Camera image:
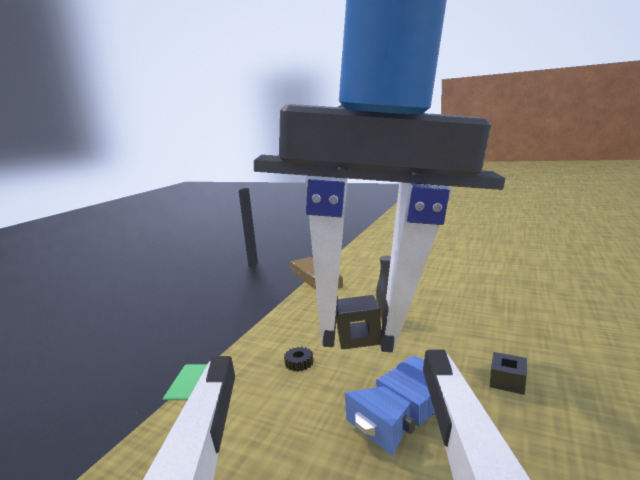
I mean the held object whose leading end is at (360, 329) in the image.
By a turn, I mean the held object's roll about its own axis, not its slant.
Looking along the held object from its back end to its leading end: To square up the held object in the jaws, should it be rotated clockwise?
no
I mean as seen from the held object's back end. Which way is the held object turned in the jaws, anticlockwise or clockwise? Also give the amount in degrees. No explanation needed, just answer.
clockwise, 10 deg
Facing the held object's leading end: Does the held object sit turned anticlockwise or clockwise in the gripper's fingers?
anticlockwise
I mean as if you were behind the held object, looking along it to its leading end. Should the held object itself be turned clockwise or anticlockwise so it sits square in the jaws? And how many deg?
anticlockwise, 10 deg
